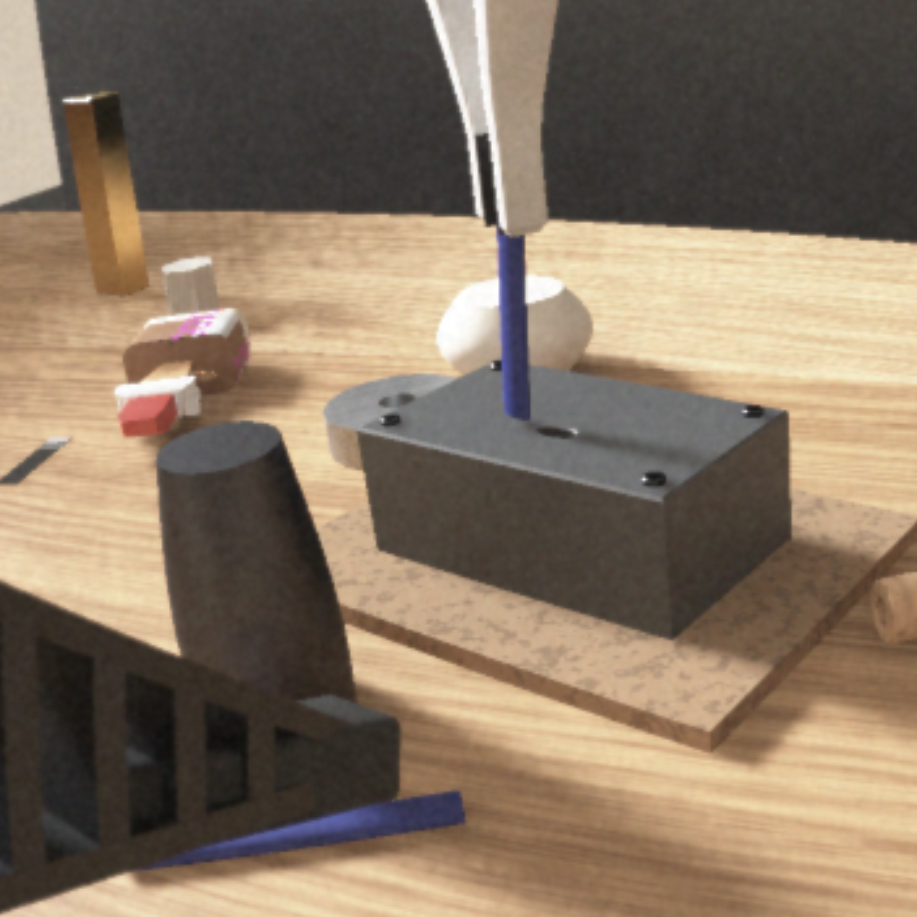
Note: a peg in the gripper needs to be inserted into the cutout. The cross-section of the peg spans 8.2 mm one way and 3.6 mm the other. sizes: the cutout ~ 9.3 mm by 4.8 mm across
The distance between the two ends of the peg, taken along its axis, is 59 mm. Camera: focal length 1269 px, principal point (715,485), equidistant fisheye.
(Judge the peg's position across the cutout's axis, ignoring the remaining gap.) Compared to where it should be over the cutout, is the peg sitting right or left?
left
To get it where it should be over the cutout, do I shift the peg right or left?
right
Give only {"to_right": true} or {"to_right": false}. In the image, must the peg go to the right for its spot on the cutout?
{"to_right": true}
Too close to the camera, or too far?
Too far.
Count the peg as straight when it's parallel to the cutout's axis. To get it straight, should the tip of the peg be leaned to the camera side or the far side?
Lean it 3.5° to the camera side.
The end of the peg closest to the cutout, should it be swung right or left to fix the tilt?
It should be swung right.
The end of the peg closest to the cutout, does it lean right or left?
It leans left.
